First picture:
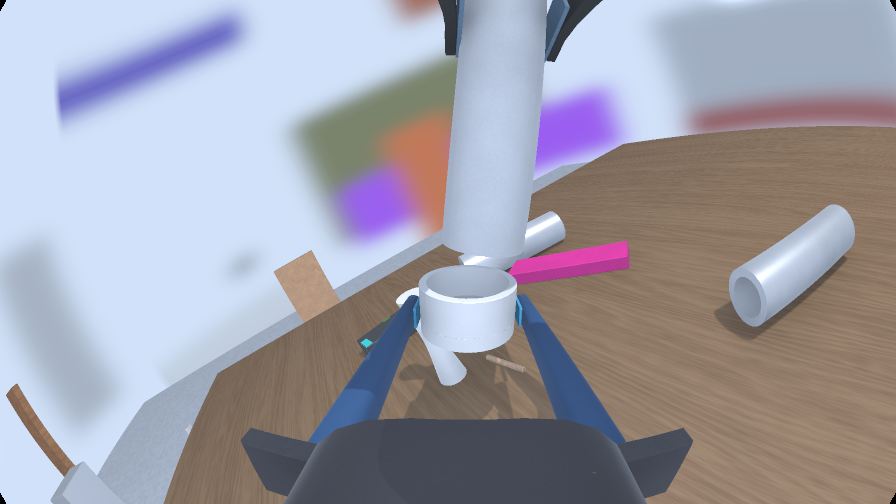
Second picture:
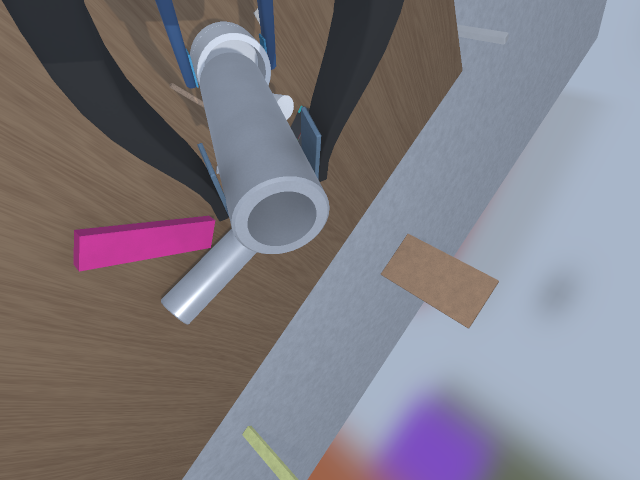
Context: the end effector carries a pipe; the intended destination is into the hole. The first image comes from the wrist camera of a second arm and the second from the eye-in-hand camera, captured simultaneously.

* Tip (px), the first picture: [482, 244]
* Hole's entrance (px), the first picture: [467, 280]
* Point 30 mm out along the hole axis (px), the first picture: [468, 222]
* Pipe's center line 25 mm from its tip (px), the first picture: [488, 193]
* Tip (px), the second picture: [232, 85]
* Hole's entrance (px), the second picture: [235, 73]
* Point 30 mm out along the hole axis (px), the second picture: [248, 91]
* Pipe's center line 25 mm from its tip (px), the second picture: [239, 103]
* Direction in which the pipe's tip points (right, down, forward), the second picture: [-0.30, -0.67, 0.67]
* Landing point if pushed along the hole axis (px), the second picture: [225, 74]
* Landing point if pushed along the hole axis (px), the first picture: [481, 281]
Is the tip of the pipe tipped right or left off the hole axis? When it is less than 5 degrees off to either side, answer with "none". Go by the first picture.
Left
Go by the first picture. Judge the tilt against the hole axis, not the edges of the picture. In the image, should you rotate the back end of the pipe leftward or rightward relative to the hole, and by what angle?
Leftward, 6°
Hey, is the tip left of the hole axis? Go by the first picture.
No
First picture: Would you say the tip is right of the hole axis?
Yes
